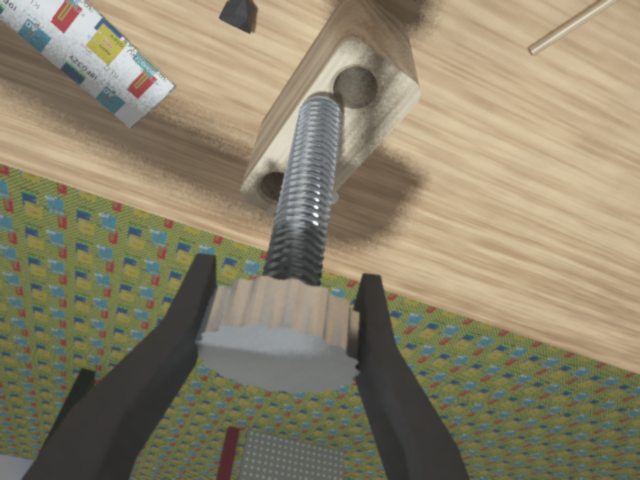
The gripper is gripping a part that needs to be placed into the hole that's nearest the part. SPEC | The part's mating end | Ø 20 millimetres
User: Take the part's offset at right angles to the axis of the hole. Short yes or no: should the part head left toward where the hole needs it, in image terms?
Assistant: No
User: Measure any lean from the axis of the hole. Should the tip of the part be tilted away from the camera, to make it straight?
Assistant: Yes
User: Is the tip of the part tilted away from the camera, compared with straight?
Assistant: No
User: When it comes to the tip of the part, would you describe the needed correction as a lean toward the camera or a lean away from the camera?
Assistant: Away
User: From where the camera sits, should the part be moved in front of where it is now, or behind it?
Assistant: in front
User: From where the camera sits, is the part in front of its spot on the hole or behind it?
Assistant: behind
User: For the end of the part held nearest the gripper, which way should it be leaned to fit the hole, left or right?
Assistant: right
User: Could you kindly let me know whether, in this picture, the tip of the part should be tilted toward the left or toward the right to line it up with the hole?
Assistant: The tip should be tilted toward the left.
